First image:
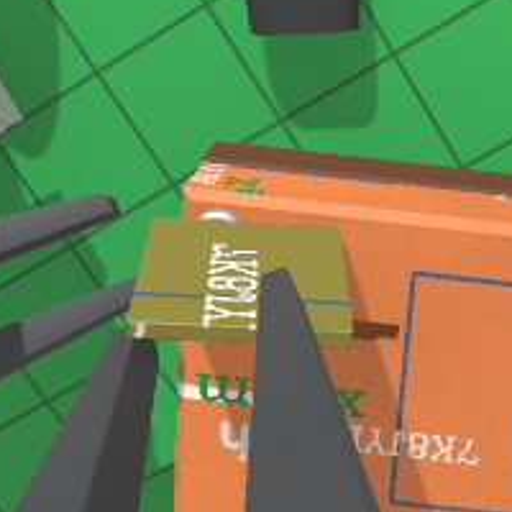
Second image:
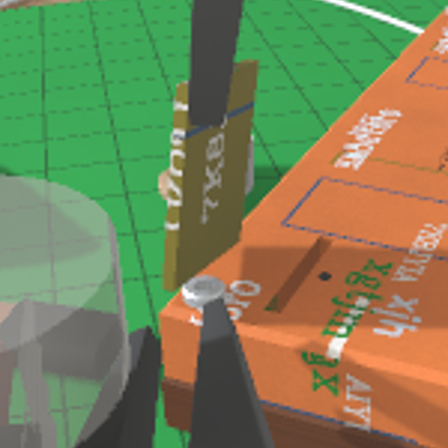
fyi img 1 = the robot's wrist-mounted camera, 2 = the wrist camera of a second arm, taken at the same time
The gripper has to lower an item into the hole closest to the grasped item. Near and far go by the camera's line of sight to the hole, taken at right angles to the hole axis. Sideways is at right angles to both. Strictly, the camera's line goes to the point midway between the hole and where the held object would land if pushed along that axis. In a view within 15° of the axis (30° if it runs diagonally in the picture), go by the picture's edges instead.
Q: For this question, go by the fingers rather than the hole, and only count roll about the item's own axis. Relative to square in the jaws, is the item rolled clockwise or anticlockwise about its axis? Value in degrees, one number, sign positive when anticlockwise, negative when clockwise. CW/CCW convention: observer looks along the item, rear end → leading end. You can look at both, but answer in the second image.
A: -26
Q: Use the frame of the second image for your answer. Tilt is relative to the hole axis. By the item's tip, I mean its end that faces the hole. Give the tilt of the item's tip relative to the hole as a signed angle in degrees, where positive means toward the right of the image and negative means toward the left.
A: -6°
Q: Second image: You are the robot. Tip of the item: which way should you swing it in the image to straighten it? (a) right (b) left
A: a
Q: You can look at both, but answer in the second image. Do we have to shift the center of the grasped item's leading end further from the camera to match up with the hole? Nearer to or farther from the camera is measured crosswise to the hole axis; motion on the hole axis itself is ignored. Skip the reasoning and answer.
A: Yes
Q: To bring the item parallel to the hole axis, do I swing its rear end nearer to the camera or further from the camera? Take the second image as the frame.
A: Nearer
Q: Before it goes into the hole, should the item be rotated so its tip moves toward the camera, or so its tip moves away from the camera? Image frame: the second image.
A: It should be rotated so its tip moves away from the camera.
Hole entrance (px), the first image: [308, 324]
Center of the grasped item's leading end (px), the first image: [246, 229]
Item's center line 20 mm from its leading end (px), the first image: [243, 290]
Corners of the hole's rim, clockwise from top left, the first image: [219, 304], [399, 325], [397, 343], [219, 323]
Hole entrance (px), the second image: [301, 272]
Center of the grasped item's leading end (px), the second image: [203, 264]
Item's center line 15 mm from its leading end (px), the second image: [210, 177]
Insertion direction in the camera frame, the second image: [-0.05, 0.81, 0.59]
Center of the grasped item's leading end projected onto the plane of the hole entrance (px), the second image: [204, 281]
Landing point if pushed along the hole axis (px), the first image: [251, 221]
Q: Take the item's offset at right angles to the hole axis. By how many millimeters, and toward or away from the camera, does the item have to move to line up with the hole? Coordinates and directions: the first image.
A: 10 mm away from the camera.
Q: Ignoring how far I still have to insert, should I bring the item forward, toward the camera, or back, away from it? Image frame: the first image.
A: I should bring it back.
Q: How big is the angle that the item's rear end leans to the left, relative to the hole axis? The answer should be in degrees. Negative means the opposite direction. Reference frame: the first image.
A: -10
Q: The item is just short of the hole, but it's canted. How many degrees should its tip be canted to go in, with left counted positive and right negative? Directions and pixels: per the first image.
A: -10°
